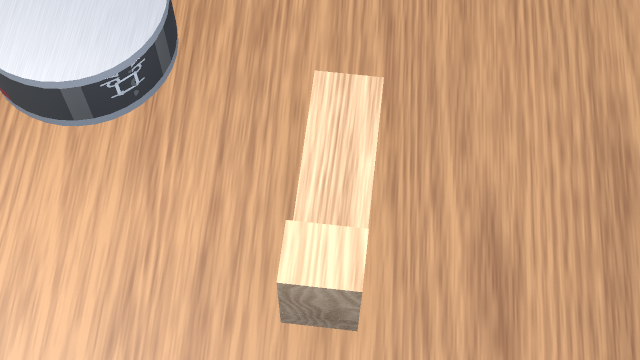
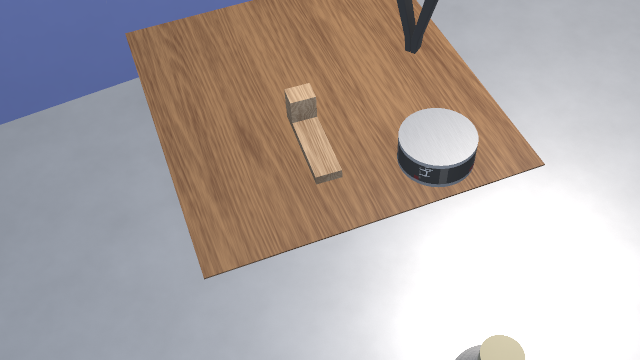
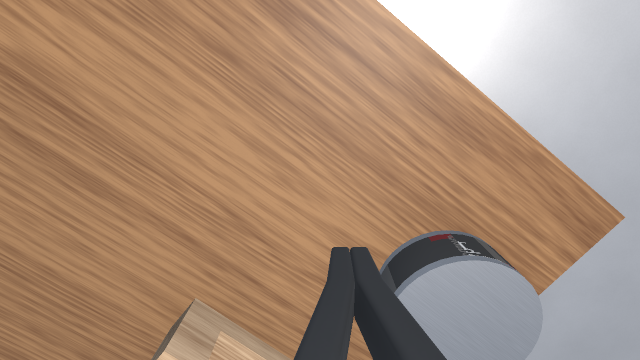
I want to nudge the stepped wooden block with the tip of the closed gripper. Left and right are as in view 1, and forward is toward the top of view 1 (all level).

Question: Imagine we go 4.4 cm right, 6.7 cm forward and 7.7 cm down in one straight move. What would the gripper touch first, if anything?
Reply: The can
